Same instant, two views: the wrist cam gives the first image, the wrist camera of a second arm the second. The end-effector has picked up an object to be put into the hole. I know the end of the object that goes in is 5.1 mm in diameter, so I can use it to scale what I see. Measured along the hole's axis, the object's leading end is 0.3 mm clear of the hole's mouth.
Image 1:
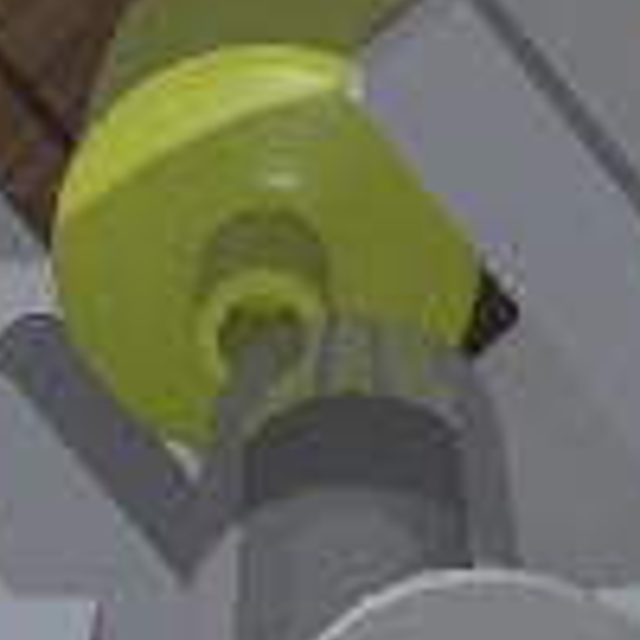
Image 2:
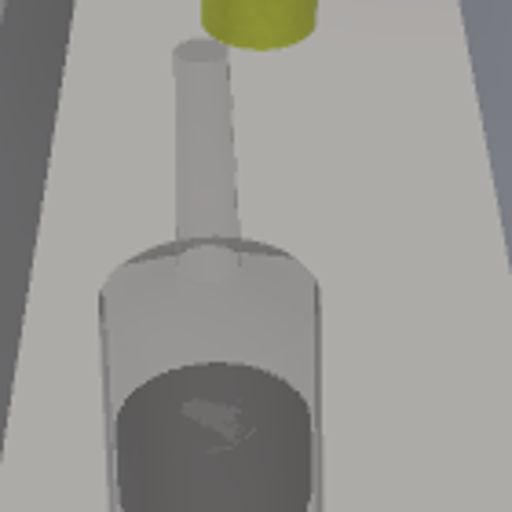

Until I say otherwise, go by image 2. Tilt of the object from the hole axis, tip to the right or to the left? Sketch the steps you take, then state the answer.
Tip at (201,49)
30 mm back along its center line: (212,394)
If it were straight, that would be at (196,385)
The difference has a component of 16.7 px to the right
At about 12.5 px/mm, that's 16.7 / 12.5 = 1.3 mm
Its rear end leans asin(1.3 / 30) = 2° that way, so its tip points to the left
Final answer: Left
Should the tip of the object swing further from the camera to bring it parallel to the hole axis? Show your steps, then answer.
Tip at (201,49)
30 mm back along its center line: (212,394)
If it were straight, that would be at (196,385)
The difference has a component of 9.9 px nearer to the camera
At about 8.27 px/mm, that's 9.9 / 8.27 = 1.2 mm
Its rear end leans asin(1.2 / 30) = 2° that way, so its tip points further from the camera
Final answer: No
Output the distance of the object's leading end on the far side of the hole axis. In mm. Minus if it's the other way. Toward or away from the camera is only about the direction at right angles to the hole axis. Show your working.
Image 2: tip at (201,49), hole at (258,24)
Image 1: tip at (350,341), hole at (262,339)
Let g be the gap along the axis, d the offset away from image 2's camera, and s the offset to the right in image 2
s ≈ -4.3 mm
In image 2 it looks 2.0 mm out along the axis: 0.89 g - 0.46 d - 0.01 s = 2.0
In image 1 it looks 5.6 mm across the axis (right is positive): -0.67 d - 0.74 s = 5.6
Solving: g = 0.3 mm, d = -3.6 mm
Final answer: -3.6
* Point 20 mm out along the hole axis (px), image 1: (259,426)
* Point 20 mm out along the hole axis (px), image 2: (252,248)
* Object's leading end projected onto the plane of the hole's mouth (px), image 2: (201,46)
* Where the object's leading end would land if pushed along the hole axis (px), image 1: (350,340)
